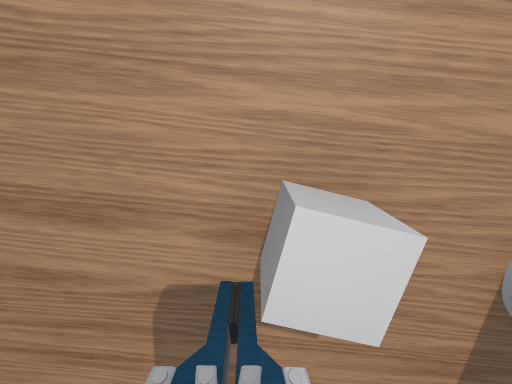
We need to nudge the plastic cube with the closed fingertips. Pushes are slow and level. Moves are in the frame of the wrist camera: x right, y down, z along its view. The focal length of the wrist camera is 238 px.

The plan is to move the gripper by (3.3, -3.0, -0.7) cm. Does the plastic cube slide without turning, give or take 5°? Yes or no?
No

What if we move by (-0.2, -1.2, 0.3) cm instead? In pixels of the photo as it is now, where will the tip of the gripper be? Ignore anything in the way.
(234, 267)

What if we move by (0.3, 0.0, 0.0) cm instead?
(243, 293)

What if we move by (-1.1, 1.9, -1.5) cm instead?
(208, 352)

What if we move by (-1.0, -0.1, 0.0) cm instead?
(217, 292)
